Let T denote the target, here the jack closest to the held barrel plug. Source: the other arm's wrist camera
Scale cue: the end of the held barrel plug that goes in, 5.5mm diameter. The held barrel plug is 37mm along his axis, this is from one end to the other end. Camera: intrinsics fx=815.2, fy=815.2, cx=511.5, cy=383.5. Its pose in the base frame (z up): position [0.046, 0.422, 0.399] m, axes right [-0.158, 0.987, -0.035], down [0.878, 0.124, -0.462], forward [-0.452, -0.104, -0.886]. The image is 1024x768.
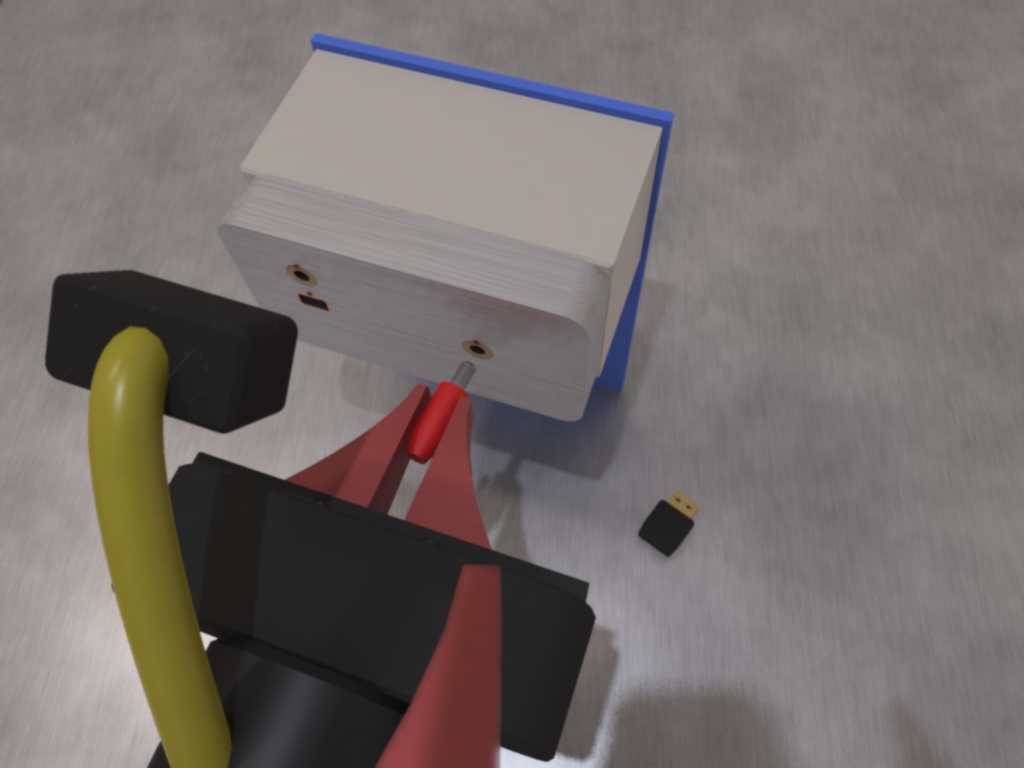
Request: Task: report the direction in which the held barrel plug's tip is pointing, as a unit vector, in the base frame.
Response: [-0.96, 0.29, -0.01]

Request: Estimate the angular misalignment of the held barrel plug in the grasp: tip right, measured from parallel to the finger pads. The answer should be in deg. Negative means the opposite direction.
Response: 6

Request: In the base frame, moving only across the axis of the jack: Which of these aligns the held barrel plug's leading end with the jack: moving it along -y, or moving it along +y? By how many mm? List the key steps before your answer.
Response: Move right ≈ 0.5 mm, along [0.17, 0.95, -0.26]
Move farther from the camera ≈ 2.4 mm, along [-0.05, -0.26, -0.96]
y: 0.5 × 0.95 + 2.4 × -0.26 = -0.1 mm
=> -y, 0.1 mm

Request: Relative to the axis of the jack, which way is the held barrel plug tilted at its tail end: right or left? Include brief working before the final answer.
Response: Tip at (469, 364)
30 mm back along its center line: (426, 439)
If it were straight, that would be at (436, 443)
The difference has a component of 10.2 px left
At about 3.14 px/mm, that's 10.2 / 3.14 = 3.2 mm
Its tail end leans asin(3.2 / 30) = 6° that way, so its tip points right
=> left

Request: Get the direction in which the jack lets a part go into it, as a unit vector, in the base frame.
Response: [-0.98, 0.18, 0.00]

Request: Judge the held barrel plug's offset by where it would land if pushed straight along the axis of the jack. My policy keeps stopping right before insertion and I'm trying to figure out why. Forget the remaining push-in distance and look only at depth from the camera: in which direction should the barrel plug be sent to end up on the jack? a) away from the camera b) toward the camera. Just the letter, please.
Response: a

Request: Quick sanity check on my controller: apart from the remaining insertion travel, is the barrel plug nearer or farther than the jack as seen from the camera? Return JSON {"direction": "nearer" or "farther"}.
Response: {"direction": "nearer"}

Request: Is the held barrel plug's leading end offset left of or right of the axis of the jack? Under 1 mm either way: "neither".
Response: neither

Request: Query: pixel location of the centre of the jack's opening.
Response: (477, 349)

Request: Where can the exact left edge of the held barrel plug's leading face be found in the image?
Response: (464, 361)

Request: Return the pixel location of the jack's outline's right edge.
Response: (485, 353)

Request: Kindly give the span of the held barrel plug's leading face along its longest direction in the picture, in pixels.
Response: 11 px

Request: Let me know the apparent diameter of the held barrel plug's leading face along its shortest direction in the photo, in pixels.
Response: 5 px

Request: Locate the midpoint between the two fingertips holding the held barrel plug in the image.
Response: (446, 398)

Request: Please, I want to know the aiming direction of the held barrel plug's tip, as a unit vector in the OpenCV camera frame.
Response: [0.43, -0.80, 0.41]

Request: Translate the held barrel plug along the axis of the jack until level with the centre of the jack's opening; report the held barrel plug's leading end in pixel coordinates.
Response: (477, 346)
